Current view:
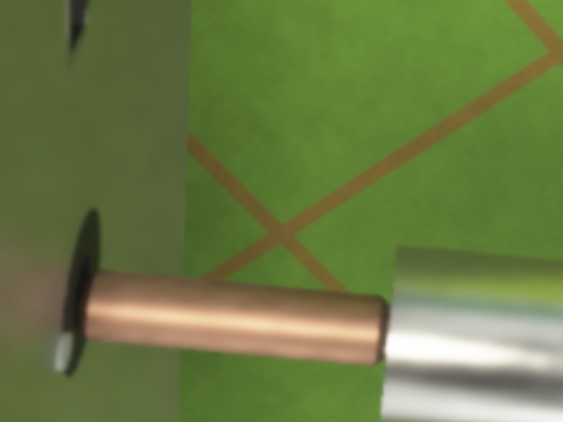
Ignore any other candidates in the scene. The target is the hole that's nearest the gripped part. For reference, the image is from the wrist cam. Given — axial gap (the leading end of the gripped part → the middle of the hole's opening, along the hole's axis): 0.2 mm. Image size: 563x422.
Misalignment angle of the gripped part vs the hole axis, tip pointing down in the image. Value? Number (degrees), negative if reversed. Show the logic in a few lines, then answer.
Tip at [84, 303]
20 mm back along its center line: [422, 334]
If it were straight, that would be at [422, 334]
The difference has a component of 0.0 px down in the image
At about 17.82 px/mm, that's 0.0 / 17.82 = 0.0 mm
Its back end leans asin(0.0 / 20) = 0° that way
Answer: 0

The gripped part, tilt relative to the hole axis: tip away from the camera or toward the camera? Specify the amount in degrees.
0°
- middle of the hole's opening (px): [81, 291]
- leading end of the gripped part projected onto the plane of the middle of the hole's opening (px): [81, 303]
